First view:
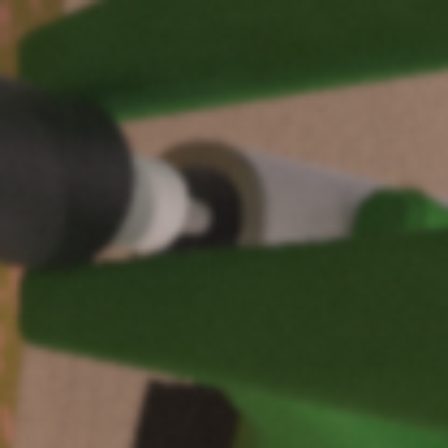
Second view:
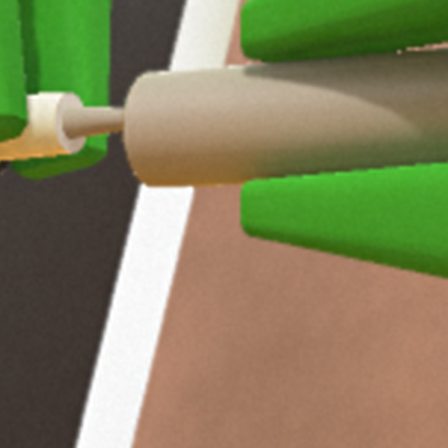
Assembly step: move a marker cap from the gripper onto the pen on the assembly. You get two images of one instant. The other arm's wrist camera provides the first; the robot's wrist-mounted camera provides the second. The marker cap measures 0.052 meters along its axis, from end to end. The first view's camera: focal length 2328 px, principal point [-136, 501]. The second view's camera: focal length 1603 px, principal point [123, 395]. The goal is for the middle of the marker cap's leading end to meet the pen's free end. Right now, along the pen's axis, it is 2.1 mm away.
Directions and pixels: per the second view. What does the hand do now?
Move the marker cap 1.3 mm up in the image. Then push it straight on.
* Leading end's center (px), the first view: [194, 219]
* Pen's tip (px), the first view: [196, 217]
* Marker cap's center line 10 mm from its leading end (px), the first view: [265, 232]
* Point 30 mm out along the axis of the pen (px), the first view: [391, 263]
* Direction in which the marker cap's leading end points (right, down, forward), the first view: [-0.59, 0.01, -0.81]
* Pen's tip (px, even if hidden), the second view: [130, 118]
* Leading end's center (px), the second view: [150, 131]
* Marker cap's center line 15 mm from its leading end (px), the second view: [303, 121]
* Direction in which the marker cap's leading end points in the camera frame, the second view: [-0.86, -0.03, 0.51]
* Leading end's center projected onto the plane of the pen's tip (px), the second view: [130, 132]
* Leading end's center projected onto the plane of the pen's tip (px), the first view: [178, 215]
